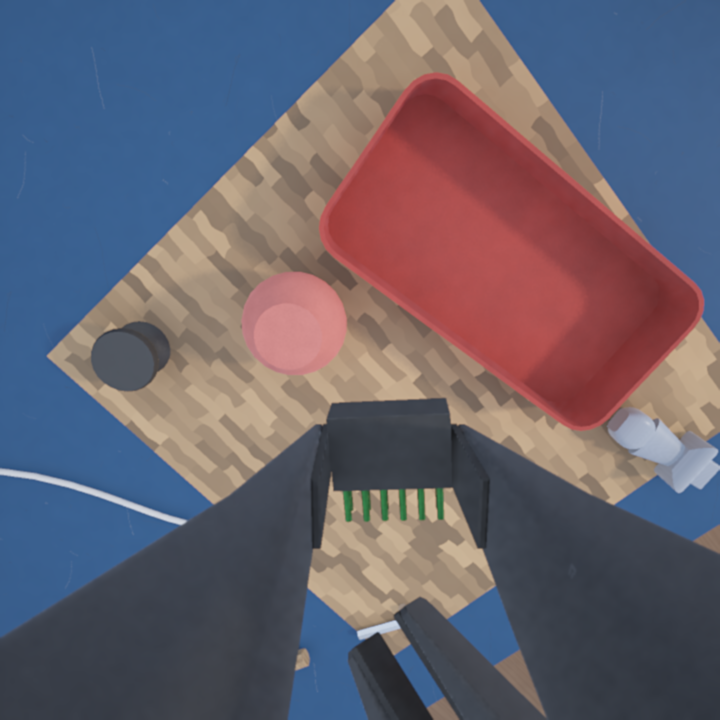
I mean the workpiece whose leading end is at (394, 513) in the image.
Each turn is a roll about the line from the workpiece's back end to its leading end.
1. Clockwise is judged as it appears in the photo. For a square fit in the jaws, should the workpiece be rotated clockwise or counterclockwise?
Counterclockwise

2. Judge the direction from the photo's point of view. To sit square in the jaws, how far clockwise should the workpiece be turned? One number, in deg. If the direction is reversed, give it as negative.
-4

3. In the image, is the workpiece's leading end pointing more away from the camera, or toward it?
Away
